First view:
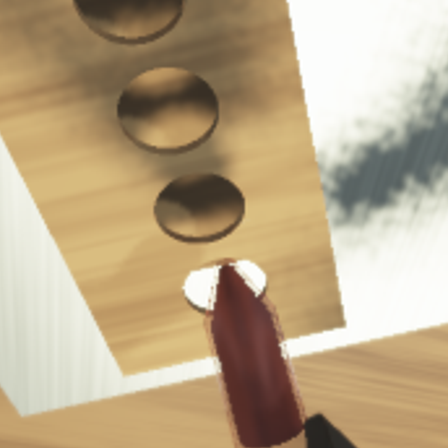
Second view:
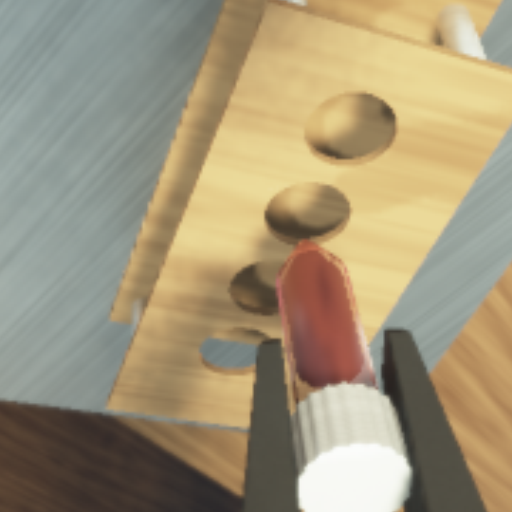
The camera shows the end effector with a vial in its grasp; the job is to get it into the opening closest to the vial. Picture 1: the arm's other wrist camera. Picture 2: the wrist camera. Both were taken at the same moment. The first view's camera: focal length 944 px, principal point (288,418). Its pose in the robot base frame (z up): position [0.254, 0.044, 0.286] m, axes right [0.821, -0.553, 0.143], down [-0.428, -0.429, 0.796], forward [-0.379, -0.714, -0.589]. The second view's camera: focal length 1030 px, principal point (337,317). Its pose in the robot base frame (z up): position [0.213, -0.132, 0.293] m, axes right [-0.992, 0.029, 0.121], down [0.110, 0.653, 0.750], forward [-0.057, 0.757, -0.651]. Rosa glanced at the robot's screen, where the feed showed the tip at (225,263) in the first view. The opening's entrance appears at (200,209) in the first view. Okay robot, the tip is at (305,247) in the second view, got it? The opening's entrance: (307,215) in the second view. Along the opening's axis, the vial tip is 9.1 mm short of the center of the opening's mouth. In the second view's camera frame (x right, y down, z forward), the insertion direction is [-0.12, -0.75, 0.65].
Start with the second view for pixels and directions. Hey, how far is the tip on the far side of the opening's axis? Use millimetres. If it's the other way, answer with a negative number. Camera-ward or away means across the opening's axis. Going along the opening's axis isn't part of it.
-2.8
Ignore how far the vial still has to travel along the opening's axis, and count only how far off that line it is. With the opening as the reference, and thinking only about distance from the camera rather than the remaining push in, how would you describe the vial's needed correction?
Further from the camera
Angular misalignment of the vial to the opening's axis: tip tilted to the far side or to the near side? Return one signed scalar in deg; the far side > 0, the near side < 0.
13
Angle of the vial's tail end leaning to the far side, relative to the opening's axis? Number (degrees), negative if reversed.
-13
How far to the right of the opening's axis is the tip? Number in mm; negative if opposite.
-0.9
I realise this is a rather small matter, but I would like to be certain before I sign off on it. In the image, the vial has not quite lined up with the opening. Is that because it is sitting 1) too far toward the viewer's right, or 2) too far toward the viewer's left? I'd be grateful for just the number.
2
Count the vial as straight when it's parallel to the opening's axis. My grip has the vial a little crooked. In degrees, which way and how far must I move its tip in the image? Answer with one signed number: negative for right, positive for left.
-2°
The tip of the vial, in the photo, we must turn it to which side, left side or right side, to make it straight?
right
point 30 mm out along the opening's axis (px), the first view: (222,377)
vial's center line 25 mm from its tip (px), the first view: (270,429)
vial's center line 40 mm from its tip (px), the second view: (346,445)
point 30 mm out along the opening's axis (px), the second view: (332,378)
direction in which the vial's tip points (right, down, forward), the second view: [-0.13, -0.58, 0.81]
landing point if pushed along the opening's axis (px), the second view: (299,201)
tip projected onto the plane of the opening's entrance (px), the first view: (218,217)
